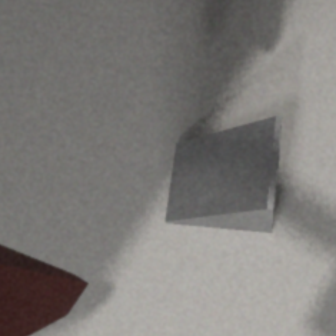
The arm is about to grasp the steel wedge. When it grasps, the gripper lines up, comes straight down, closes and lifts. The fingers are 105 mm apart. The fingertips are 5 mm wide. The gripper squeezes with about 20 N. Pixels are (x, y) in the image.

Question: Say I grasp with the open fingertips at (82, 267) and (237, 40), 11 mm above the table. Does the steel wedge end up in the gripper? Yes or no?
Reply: No
